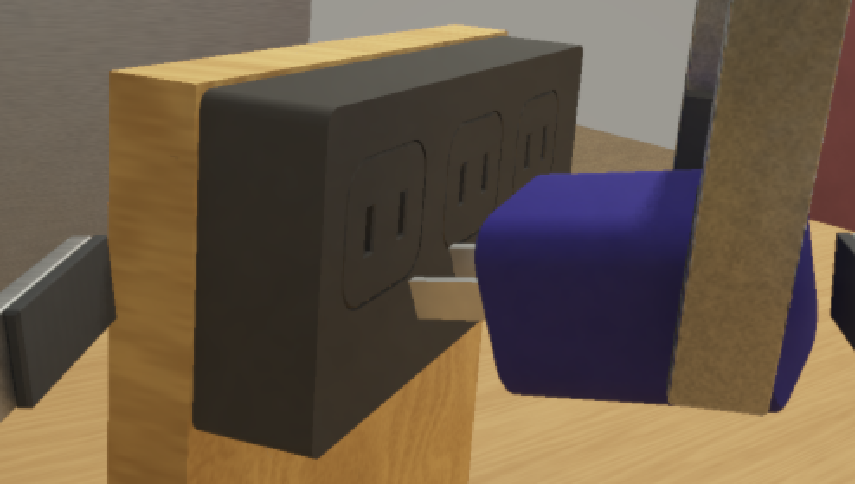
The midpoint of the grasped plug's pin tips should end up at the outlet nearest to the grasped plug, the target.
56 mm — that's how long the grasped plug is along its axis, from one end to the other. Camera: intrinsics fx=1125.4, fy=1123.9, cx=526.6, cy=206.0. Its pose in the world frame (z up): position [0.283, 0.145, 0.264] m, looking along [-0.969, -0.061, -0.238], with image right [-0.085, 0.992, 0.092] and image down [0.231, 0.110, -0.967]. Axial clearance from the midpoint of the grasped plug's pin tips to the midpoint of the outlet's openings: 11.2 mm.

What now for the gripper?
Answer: Tilt the grasped plug's back end 9° down in the image and 12° away from the camera, pivoting on its tip. Turn it 11° clockwise, as seen from its back end. Shift the grasped plug 7.7 mm up in the image and 3.5 mm away from the camera. Then slide it straight in.
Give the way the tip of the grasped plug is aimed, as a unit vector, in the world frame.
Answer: [-0.36, -0.91, -0.20]
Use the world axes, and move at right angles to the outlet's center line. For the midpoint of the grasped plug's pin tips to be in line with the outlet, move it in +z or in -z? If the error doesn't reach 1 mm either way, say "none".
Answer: +z
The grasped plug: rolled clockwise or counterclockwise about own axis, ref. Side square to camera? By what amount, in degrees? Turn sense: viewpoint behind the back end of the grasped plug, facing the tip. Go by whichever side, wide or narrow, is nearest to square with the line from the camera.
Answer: Counterclockwise, 25°
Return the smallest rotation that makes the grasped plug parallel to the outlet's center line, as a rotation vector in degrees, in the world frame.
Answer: [-12, 3, 9]
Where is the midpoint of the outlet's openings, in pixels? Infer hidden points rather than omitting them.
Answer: (387, 222)
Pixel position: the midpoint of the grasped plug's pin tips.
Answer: (434, 280)
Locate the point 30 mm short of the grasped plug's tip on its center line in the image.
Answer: (610, 283)
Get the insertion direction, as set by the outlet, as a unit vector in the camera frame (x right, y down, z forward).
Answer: [-0.95, -0.16, 0.28]
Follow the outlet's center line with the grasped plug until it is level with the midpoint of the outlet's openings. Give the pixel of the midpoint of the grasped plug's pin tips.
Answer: (369, 267)
